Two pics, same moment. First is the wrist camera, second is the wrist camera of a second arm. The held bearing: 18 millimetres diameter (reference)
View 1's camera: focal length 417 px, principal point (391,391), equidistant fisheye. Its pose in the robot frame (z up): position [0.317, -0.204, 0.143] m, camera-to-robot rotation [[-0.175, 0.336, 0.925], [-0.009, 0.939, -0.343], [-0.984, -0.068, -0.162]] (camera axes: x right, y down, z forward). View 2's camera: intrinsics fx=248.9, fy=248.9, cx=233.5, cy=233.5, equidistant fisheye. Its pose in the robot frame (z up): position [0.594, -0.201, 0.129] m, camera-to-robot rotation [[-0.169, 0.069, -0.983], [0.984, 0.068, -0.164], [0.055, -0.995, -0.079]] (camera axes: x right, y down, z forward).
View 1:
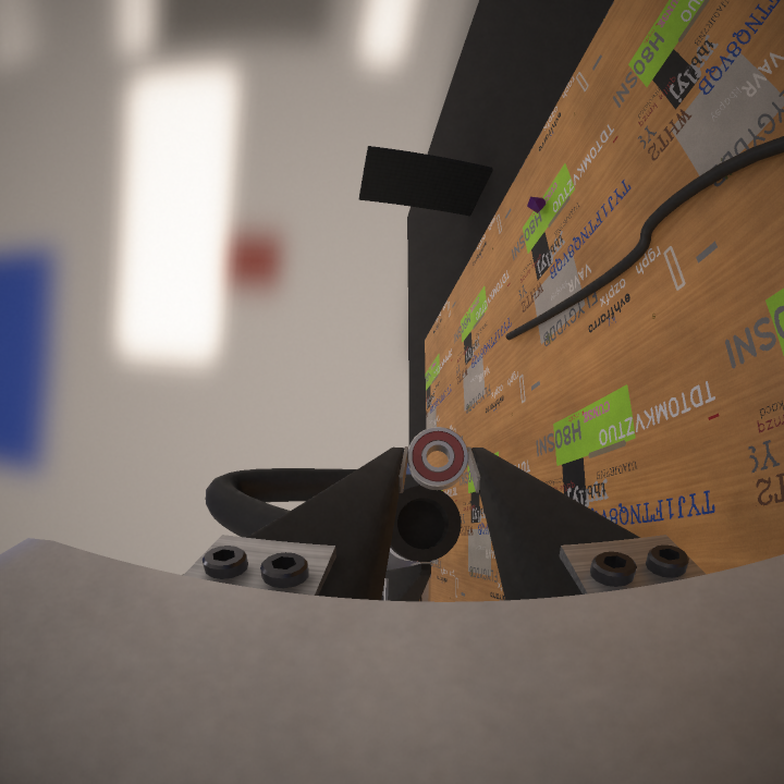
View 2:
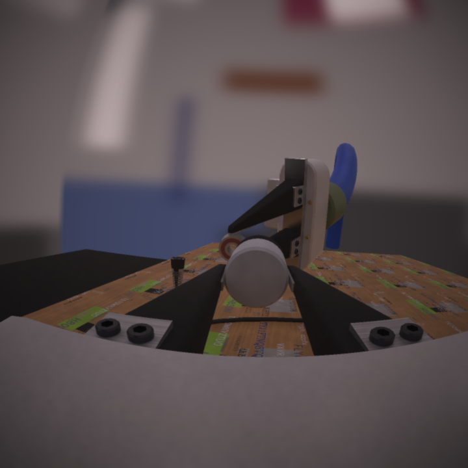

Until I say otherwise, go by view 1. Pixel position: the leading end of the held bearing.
(437,461)

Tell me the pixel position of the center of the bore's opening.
(423,523)

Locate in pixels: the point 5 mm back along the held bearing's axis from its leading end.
(437,458)

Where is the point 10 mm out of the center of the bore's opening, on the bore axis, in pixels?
(428,521)

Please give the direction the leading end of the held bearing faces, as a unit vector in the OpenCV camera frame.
[0.08, 0.37, 0.93]

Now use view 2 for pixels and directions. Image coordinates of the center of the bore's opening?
(258,260)

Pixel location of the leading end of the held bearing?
(232,249)

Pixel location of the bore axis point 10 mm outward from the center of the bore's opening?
(258,256)

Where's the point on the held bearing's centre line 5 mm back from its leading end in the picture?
(233,246)

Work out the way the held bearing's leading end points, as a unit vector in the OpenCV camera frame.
[-0.15, 0.32, -0.94]

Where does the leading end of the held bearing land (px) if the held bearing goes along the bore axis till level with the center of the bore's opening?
(226,259)

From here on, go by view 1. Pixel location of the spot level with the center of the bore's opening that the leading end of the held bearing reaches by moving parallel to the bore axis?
(424,476)

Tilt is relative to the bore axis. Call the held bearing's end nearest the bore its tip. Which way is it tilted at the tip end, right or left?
right

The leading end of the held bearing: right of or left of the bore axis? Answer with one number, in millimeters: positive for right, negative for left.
1

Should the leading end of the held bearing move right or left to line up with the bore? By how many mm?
1 mm left

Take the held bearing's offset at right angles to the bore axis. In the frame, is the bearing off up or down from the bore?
up

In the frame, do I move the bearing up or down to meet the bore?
down
